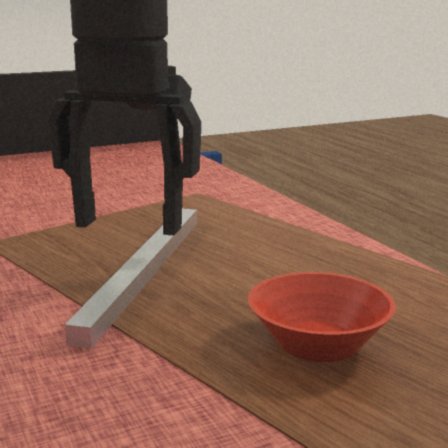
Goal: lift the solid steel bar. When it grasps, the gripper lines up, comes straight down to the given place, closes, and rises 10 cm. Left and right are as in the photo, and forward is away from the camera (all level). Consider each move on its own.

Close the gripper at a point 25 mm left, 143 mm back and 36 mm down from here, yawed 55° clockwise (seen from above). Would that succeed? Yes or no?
No

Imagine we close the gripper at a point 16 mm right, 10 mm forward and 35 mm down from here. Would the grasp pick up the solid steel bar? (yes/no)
yes

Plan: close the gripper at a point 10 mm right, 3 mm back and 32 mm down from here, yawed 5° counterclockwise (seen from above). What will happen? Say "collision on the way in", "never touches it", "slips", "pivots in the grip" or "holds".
holds

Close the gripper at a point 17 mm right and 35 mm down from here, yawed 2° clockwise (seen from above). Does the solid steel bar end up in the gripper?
Yes

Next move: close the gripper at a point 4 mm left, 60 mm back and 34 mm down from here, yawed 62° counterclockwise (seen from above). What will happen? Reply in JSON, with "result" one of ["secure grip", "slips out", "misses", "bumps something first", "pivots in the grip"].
{"result": "bumps something first"}

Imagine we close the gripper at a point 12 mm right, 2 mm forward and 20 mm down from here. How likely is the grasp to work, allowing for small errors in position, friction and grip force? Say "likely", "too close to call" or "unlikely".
unlikely

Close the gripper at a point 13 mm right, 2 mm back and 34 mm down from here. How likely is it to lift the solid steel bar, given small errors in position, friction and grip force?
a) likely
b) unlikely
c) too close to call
a

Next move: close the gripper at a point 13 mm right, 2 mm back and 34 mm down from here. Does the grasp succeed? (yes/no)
yes

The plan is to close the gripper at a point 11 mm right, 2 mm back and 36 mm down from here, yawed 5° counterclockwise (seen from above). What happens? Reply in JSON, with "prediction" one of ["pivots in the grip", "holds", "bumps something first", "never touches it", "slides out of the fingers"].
{"prediction": "holds"}

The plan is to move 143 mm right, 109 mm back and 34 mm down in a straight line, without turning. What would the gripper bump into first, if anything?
The bowl
